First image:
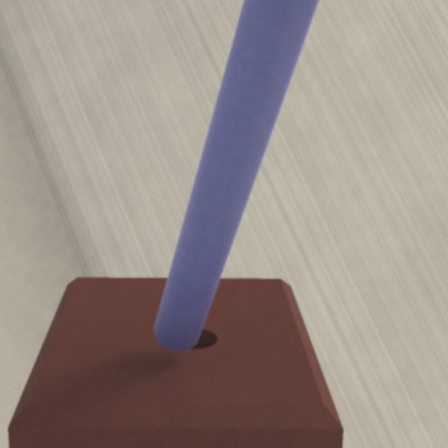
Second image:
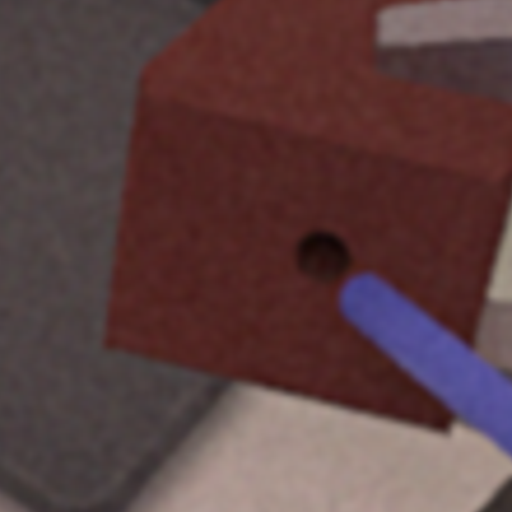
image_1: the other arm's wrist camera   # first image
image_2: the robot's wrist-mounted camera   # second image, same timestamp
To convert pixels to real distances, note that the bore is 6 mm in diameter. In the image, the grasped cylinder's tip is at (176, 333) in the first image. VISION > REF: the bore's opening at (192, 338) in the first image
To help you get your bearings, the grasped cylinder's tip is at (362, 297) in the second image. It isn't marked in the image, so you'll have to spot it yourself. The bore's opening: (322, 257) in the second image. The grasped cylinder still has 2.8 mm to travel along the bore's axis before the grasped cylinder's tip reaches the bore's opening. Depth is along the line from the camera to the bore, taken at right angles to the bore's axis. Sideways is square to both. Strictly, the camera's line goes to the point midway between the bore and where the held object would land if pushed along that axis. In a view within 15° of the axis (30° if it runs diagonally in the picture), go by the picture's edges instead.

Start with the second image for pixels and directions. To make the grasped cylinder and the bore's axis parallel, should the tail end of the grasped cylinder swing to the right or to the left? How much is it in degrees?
29 deg left
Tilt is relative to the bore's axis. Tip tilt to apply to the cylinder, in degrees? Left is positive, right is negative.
-29°
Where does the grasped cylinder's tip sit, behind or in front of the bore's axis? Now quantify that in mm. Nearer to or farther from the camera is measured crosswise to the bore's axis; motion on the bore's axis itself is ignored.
1 mm behind
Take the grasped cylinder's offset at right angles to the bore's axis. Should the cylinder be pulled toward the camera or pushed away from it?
pulled
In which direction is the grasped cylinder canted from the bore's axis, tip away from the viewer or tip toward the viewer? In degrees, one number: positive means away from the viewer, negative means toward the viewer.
19
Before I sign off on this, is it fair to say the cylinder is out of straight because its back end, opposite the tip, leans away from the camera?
No
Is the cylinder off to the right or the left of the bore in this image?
The right
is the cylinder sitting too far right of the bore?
yes
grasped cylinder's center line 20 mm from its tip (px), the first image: (213, 214)
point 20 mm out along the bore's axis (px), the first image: (194, 171)
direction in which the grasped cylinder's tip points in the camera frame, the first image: [-0.18, 0.66, 0.73]
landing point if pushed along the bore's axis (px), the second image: (367, 285)
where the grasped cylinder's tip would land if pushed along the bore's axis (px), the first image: (176, 357)
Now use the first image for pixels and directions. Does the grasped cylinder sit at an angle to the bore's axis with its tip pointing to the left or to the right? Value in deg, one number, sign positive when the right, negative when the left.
-10
